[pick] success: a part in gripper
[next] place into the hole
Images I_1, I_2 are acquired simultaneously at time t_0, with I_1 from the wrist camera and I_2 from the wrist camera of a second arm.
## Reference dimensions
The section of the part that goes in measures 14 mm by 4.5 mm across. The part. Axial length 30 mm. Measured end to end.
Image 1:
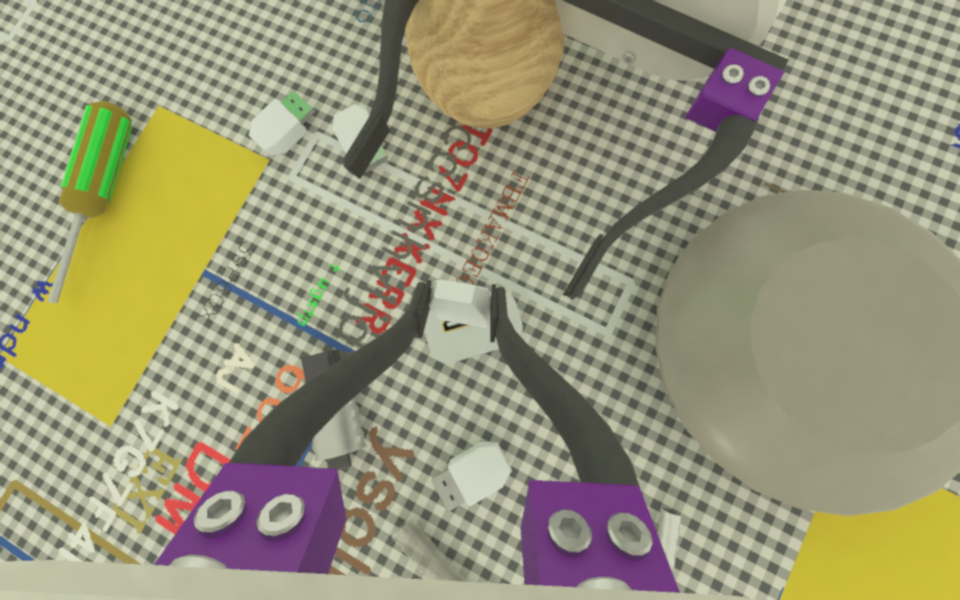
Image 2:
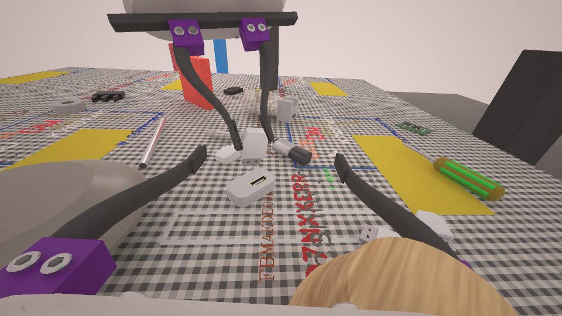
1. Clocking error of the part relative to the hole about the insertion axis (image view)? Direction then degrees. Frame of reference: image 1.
CW 28 deg
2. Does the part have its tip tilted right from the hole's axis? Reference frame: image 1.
yes
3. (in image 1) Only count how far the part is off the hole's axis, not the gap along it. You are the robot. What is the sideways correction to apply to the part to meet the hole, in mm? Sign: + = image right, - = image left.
-6 mm
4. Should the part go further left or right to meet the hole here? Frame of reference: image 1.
left
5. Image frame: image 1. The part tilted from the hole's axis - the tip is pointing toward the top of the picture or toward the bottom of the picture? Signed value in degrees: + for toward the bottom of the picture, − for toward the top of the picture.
10
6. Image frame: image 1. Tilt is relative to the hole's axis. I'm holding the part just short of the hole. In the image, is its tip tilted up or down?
Down
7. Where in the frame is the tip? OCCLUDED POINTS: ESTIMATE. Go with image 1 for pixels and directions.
(470, 318)
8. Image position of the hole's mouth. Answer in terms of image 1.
(459, 320)
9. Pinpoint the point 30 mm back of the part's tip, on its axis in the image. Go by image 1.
(454, 291)
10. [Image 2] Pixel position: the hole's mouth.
(258, 181)
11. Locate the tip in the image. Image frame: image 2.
(251, 163)
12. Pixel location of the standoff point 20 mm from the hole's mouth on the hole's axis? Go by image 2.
(258, 160)
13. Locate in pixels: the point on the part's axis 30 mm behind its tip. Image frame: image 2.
(255, 130)
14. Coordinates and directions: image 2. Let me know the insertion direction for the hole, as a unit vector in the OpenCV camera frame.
[-0.05, 0.85, 0.53]
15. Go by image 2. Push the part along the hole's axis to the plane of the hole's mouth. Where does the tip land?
(251, 182)
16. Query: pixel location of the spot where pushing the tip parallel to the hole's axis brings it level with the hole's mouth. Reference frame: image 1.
(474, 322)
